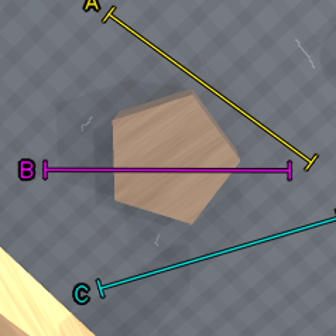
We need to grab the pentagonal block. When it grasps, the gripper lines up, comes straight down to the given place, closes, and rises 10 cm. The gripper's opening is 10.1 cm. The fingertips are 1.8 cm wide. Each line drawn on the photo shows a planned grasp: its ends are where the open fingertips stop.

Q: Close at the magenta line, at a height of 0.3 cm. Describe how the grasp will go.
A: It's held firmly, and lifts cleanly.
